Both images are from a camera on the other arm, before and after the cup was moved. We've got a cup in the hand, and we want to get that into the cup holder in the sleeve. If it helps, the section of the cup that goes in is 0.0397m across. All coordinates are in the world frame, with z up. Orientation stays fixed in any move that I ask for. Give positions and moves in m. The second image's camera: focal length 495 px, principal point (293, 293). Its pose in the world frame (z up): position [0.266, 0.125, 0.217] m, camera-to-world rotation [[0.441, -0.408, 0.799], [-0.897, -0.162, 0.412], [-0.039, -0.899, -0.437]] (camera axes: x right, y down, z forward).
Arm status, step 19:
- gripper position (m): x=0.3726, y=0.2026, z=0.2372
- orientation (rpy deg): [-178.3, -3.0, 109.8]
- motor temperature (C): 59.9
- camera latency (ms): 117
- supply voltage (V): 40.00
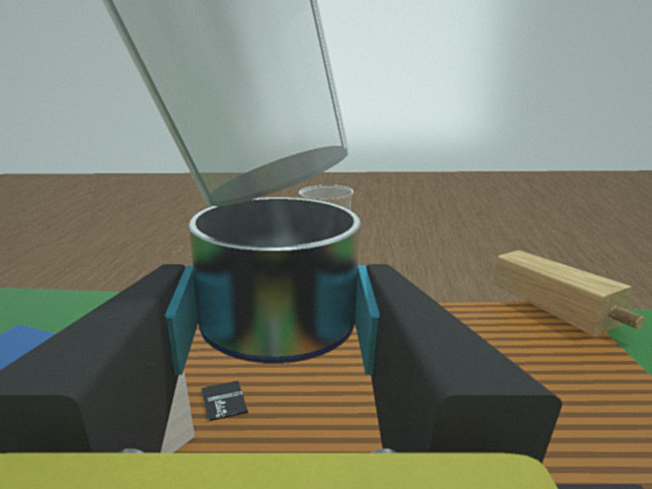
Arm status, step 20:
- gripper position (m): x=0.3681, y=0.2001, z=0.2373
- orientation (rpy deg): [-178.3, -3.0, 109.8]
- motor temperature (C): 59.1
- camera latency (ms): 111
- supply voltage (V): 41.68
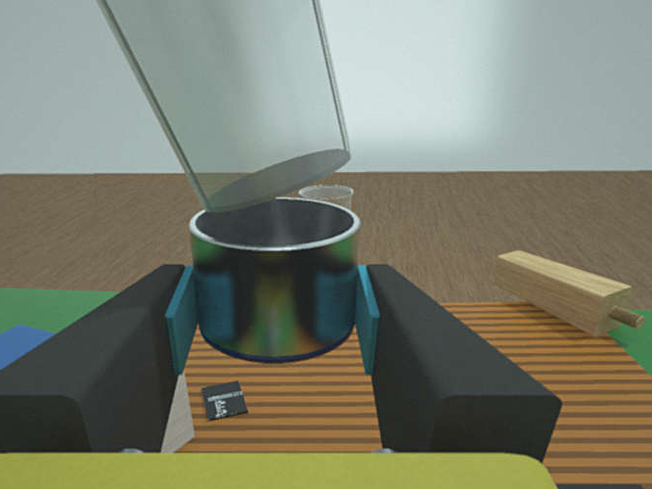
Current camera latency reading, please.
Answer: 111 ms
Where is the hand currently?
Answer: x=0.3681, y=0.2001, z=0.2373
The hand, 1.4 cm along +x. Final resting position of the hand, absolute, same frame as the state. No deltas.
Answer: x=0.3821, y=0.2001, z=0.2373
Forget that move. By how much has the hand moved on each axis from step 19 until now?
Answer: x=-0.0045, y=-0.0025, z=0.0001
